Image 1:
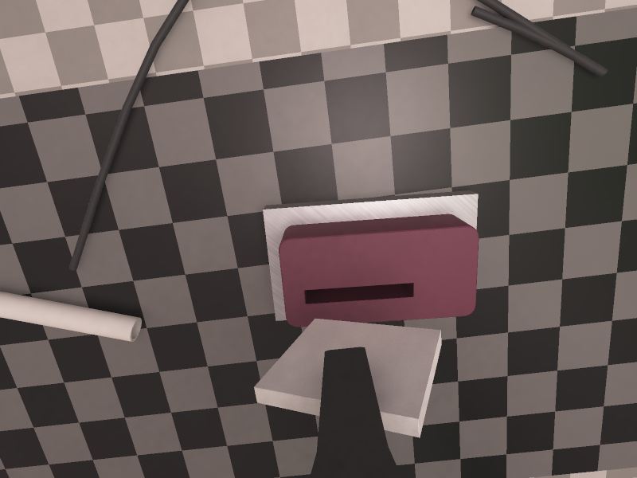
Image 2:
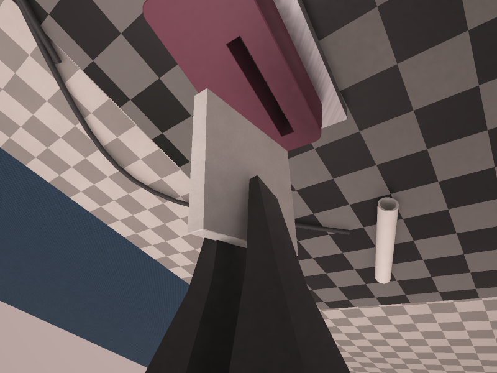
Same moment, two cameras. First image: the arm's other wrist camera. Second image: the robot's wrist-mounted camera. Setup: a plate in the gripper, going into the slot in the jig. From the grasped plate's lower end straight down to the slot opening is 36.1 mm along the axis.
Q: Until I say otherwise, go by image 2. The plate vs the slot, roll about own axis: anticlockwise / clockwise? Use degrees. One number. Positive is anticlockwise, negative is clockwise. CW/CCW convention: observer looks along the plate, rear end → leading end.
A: +3
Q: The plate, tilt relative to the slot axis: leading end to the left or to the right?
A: Left
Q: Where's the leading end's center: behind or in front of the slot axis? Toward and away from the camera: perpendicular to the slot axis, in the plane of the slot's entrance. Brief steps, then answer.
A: Image 2: leading end at (247, 127), slot at (263, 92)
Image 1: leading end at (374, 330), slot at (359, 293)
Let g be the gap along the axis, d the offset away from image 2's camera, and s the offset to the right in image 2
s ≈ -1.4 mm
In image 2 it looks 15.3 mm out along the axis: 0.48 g + 0.88 d + 0.01 s = 15.3
In image 1 it looks 16.4 mm out along the axis: 0.42 g - 0.77 d + 0.48 s = 16.4
Solving: g = 36.3 mm, d = -2.4 mm
=> In front
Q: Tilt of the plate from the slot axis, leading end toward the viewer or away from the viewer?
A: Toward
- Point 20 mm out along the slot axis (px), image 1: (363, 311)
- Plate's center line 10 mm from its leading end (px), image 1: (367, 342)
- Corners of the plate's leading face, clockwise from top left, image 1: (315, 318), (440, 329), (441, 343), (317, 330)
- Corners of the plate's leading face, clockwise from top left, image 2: (194, 95), (207, 87), (287, 150), (276, 155)
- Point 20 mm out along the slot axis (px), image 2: (256, 112)
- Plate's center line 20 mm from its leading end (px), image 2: (249, 169)
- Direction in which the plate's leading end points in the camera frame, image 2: [-0.04, -0.91, 0.41]
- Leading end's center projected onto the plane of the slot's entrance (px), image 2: (261, 87)
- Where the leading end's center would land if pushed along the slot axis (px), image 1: (364, 294)
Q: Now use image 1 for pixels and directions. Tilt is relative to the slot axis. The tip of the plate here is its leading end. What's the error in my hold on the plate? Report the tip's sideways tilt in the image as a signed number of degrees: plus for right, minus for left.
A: 24°
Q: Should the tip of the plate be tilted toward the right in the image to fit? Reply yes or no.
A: no
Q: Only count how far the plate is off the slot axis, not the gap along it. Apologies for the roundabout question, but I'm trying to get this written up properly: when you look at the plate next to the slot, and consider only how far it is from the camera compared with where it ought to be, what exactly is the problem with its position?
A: It's too far from the camera
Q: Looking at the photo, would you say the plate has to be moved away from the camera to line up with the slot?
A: No
